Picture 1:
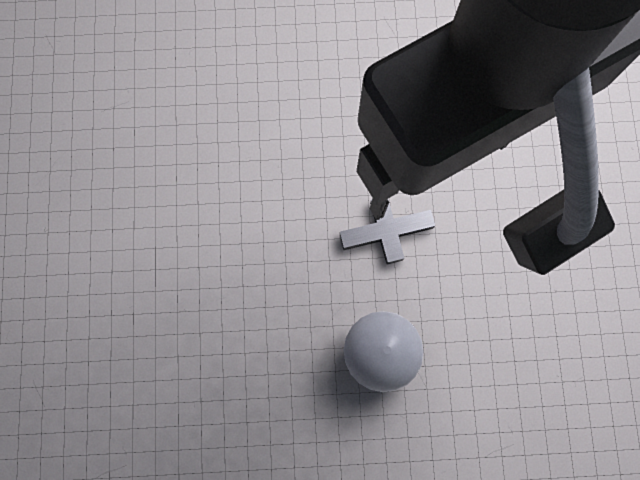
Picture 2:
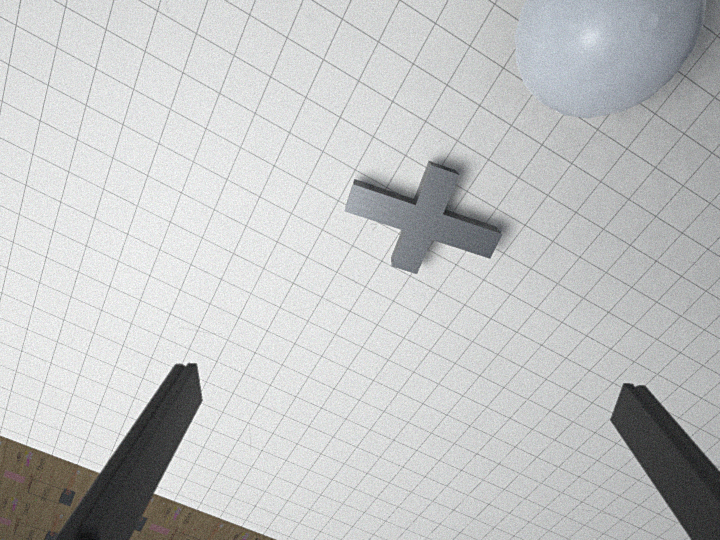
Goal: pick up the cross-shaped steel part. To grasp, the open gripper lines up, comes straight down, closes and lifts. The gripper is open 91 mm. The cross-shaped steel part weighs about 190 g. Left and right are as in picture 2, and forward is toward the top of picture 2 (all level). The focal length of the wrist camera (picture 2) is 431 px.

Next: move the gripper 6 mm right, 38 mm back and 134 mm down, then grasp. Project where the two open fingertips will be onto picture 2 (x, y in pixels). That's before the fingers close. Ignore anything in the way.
(313, 276) and (482, 283)

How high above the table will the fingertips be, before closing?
20 mm

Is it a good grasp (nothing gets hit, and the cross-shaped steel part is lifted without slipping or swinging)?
No.
